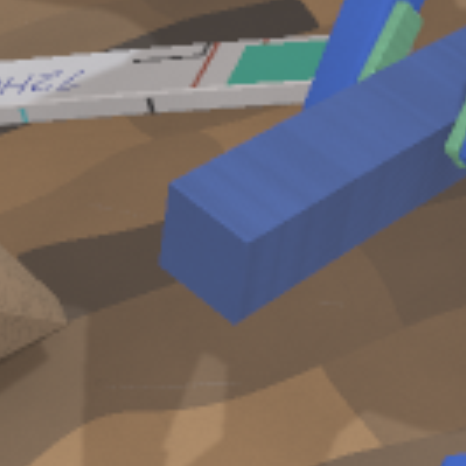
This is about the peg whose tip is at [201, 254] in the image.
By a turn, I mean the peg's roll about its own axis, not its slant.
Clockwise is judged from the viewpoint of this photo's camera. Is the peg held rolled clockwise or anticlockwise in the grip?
clockwise
